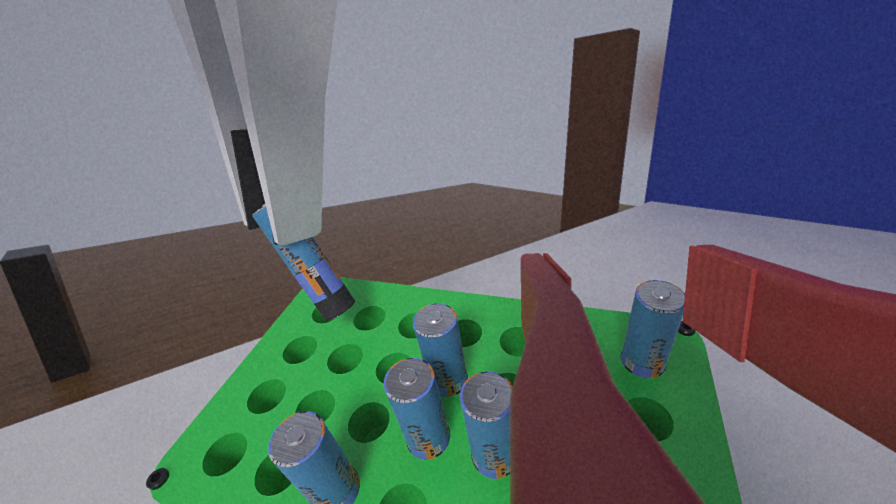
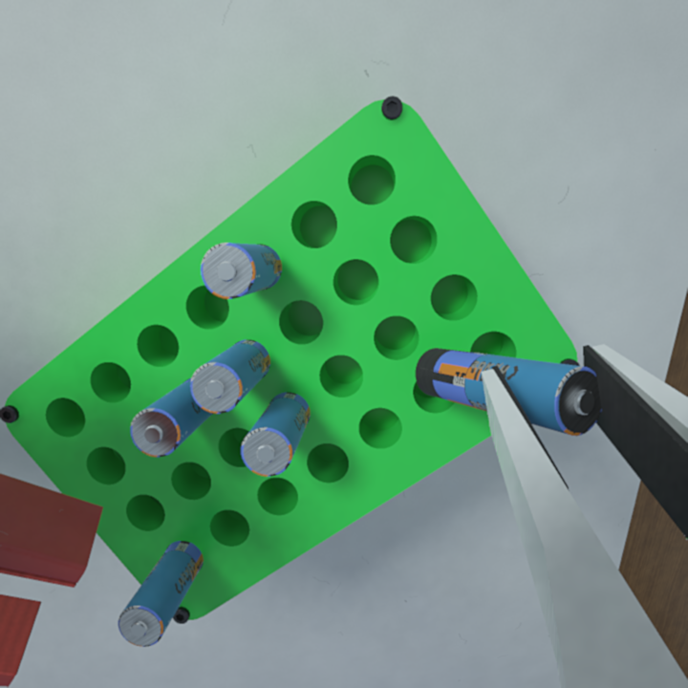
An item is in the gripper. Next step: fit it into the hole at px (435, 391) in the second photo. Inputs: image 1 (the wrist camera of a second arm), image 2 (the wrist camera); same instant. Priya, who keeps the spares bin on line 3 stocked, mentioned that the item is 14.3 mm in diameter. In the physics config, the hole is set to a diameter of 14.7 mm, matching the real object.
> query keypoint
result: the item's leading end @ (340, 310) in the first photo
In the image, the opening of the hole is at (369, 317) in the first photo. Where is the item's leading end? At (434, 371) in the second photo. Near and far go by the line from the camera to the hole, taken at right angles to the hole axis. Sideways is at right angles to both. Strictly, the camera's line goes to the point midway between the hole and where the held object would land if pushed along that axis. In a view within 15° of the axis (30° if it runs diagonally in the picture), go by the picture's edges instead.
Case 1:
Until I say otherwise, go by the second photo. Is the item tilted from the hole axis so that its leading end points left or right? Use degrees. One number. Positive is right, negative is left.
-29

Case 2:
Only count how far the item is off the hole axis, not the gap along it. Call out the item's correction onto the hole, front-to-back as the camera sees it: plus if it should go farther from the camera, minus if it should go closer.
+10.4 mm

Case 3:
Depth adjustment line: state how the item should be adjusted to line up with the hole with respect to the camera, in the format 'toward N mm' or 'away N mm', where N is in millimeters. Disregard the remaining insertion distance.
away 10.4 mm

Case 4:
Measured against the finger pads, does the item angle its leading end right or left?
Left
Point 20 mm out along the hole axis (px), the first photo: (357, 285)
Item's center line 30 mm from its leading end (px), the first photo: (299, 249)
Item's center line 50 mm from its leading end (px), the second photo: (581, 401)
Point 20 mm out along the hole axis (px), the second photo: (443, 411)
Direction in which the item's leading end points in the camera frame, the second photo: [-0.42, -0.07, 0.90]
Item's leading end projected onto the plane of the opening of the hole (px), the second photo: (429, 361)
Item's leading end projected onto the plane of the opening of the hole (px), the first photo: (350, 333)
